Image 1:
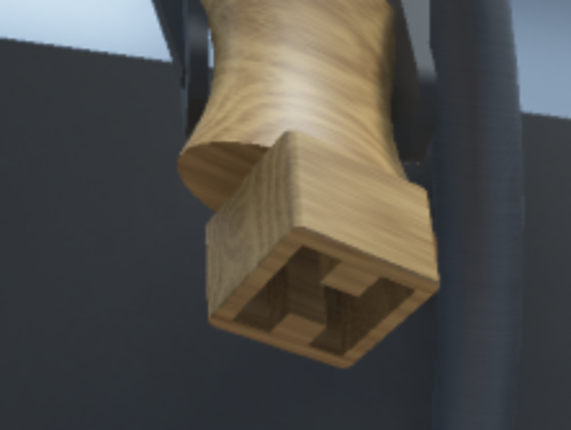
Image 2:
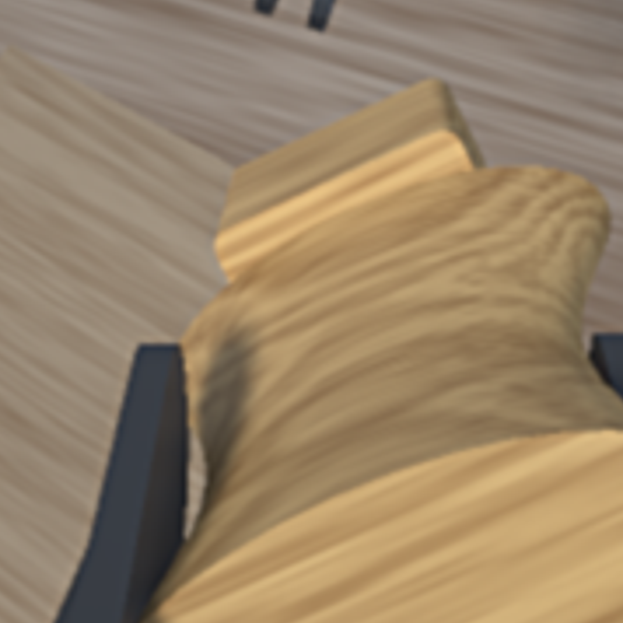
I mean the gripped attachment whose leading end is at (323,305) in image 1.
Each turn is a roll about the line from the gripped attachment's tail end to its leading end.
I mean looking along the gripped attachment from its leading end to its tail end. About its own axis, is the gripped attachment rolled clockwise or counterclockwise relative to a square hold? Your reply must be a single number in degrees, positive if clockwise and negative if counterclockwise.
24
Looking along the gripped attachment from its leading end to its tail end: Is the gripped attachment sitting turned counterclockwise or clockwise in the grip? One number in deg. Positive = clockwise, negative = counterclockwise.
24
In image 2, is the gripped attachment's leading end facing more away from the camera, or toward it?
away
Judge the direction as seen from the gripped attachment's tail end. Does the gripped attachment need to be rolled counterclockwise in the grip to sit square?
no
